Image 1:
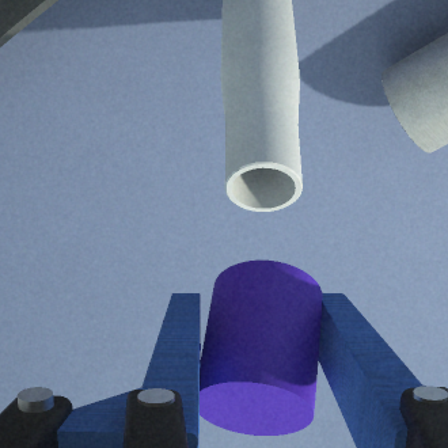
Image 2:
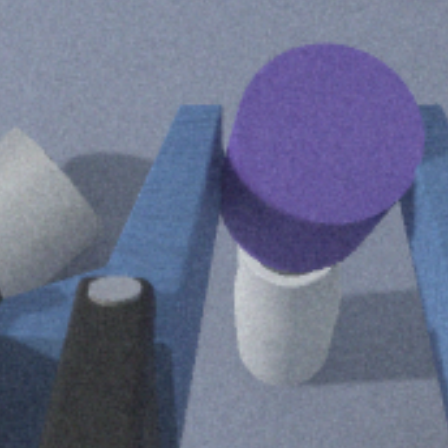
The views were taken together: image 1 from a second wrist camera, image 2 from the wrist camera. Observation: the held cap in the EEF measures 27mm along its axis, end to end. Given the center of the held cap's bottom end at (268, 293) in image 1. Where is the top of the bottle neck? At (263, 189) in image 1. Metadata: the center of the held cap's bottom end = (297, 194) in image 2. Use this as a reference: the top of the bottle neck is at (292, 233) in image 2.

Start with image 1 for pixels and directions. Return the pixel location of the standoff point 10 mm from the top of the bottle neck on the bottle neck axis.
(264, 222)
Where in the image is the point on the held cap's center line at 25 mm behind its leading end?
(254, 402)
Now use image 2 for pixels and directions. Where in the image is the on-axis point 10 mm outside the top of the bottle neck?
(293, 213)
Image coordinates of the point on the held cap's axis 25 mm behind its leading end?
(328, 136)
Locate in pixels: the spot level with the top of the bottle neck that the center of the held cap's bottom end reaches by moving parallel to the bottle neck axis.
(291, 261)
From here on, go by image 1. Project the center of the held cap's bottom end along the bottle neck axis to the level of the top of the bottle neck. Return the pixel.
(265, 175)
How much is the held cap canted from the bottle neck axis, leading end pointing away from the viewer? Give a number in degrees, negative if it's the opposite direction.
5
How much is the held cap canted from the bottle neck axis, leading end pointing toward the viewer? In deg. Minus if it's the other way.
-5
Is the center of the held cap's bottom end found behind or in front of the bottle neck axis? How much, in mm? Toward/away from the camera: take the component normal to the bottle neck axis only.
In front, 4.9 mm
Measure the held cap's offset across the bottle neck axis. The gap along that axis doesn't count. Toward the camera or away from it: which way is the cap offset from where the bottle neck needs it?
Toward
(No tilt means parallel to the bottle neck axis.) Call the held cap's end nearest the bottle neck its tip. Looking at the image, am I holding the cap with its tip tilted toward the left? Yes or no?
No
